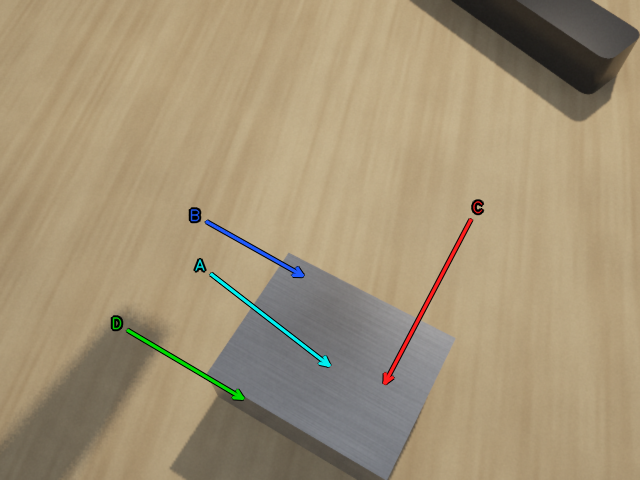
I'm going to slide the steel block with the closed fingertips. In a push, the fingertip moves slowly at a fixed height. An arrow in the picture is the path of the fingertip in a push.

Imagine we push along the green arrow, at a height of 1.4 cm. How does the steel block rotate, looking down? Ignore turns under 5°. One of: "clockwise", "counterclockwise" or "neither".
counterclockwise

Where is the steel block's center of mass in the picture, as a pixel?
(332, 368)
